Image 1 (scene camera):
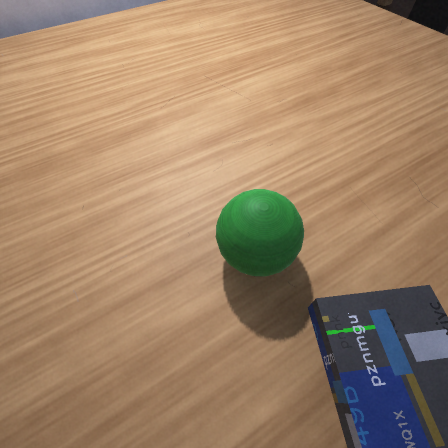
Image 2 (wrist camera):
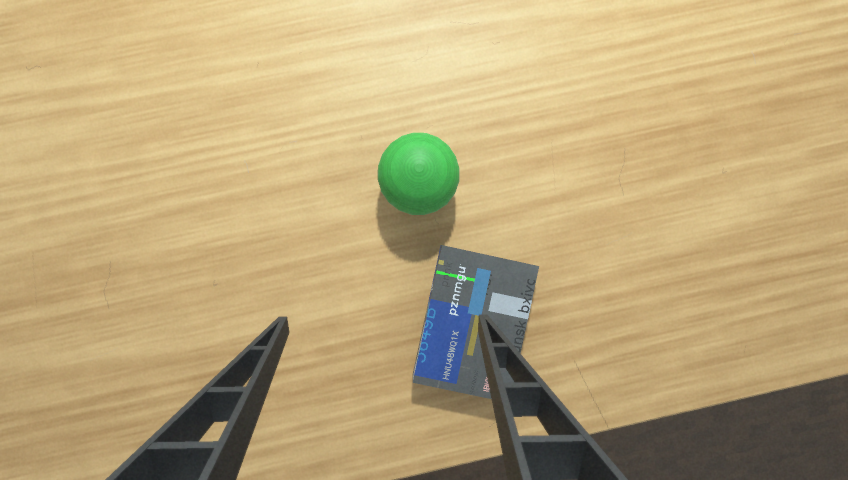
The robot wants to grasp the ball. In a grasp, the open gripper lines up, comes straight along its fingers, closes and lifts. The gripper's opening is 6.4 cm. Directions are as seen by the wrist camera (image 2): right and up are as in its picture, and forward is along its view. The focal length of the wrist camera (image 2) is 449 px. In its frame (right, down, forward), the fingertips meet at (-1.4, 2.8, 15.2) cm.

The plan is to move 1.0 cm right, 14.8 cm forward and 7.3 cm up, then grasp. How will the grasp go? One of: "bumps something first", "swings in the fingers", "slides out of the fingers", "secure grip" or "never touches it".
secure grip
